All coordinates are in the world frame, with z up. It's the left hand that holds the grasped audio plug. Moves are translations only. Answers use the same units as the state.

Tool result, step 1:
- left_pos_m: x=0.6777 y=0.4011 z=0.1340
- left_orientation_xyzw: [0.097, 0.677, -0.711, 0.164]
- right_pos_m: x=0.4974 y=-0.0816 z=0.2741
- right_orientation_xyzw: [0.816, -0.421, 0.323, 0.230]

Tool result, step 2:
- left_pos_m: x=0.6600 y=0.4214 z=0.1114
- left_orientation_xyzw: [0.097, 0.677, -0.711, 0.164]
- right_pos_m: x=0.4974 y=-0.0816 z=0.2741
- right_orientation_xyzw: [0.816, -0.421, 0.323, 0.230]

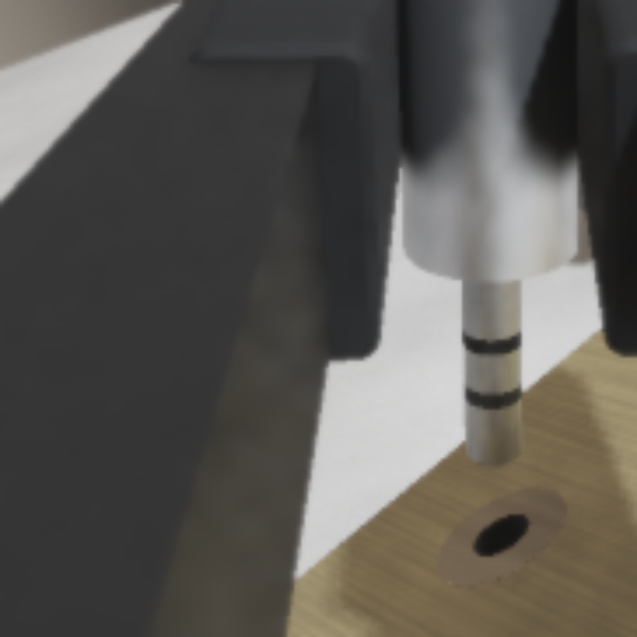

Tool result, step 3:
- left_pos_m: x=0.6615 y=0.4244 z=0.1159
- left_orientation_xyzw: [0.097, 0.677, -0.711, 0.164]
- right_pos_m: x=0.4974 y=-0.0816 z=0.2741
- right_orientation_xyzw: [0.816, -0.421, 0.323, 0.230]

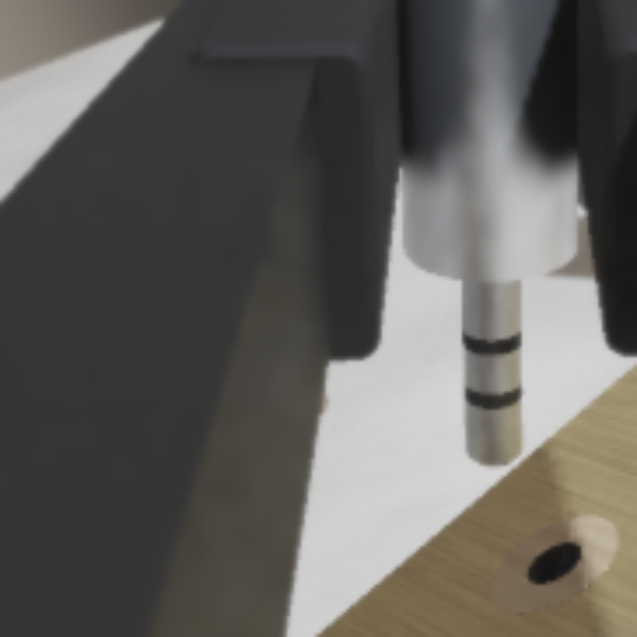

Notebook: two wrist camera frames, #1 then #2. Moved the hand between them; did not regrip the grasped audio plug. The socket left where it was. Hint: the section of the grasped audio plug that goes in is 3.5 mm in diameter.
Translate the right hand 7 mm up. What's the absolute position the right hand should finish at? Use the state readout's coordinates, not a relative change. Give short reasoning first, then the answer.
Now at x=0.4974 y=-0.0816 z=0.2741
Move by x=0.0000 y=0.0000 z=0.0070
x: 0.4974 + 0.0000 = 0.4974
y: -0.0816 + 0.0000 = -0.0816
z: 0.2741 + 0.0070 = 0.2811
Answer: x=0.4974 y=-0.0816 z=0.2811
